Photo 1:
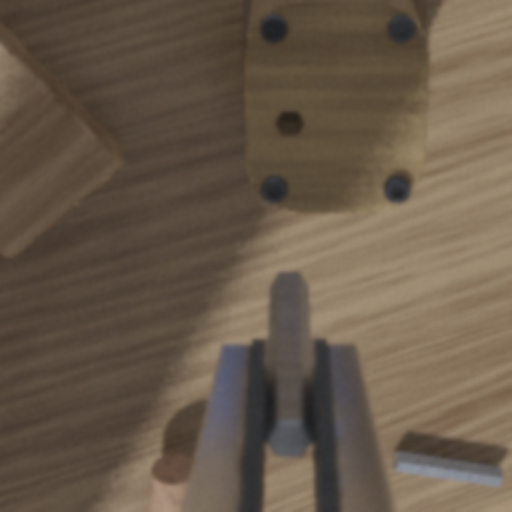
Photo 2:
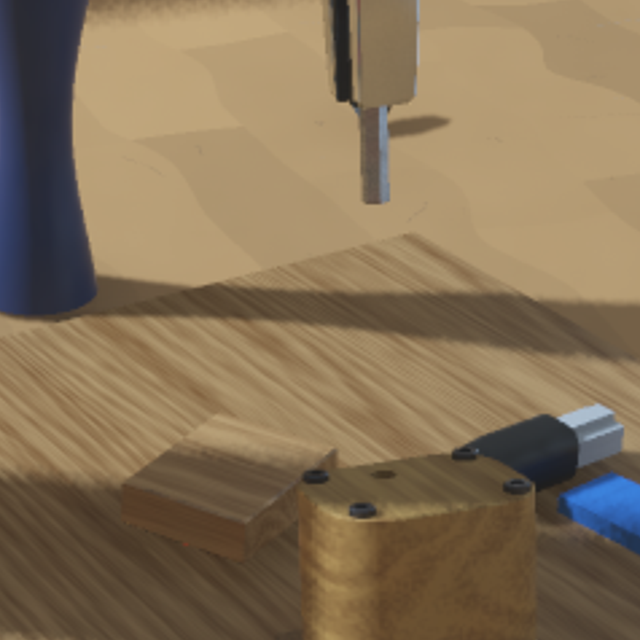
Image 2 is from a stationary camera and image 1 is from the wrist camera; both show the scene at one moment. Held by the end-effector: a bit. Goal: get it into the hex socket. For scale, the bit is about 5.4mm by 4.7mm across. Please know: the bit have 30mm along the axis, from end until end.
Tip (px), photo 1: [289, 285]
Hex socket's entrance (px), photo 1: [289, 123]
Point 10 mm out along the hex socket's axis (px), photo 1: [289, 145]
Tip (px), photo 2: [375, 202]
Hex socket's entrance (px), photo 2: [383, 474]
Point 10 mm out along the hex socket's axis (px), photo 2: [382, 427]
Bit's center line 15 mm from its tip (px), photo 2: [373, 126]
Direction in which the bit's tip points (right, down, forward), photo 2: [0.09, 0.96, 0.28]
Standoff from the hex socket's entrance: 56 mm
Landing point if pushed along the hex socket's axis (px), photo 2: [383, 474]
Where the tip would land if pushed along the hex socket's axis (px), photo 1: [289, 123]
